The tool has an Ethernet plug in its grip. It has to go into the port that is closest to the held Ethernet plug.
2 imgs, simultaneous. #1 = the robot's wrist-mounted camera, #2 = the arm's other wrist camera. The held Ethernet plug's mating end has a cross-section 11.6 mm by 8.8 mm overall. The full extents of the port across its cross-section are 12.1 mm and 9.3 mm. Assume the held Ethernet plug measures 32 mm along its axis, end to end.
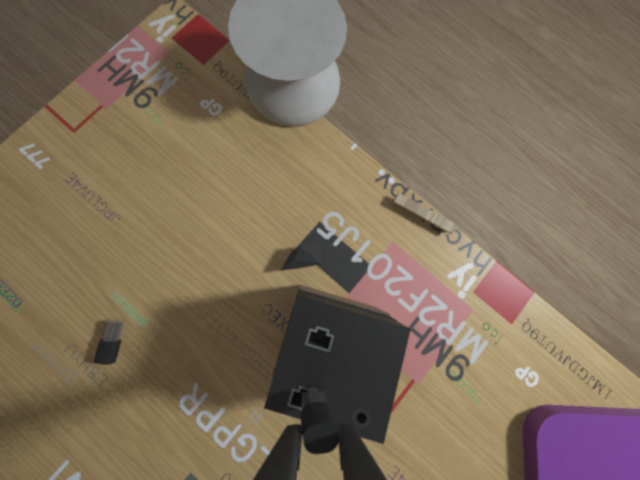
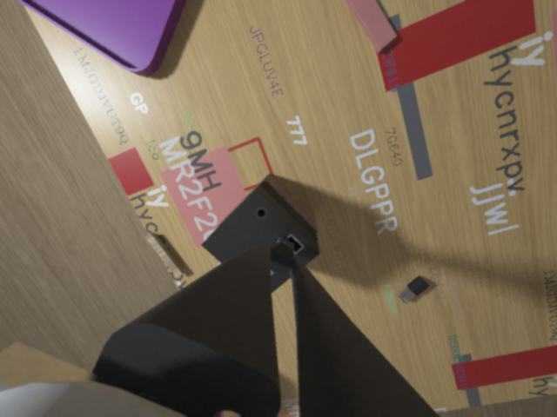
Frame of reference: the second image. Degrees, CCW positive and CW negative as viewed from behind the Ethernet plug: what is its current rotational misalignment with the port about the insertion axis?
16.6°
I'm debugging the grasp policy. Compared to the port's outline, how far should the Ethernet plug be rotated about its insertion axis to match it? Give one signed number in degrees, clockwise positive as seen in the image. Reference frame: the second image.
16.6°
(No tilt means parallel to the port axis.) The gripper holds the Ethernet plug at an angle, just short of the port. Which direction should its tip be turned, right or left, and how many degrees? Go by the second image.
Left, 4.6 degrees
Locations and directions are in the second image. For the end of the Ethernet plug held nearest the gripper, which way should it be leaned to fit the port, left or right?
right
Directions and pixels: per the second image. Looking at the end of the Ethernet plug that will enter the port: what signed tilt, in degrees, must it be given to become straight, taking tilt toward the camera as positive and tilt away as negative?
3.5°
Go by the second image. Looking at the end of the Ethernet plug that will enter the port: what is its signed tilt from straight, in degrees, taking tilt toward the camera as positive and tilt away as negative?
-3.5°
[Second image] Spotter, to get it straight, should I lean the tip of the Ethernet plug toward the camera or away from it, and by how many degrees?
Toward the camera, 3.5°
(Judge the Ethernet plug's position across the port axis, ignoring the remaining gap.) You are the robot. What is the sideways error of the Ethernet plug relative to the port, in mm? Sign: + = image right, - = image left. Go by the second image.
-5.8 mm
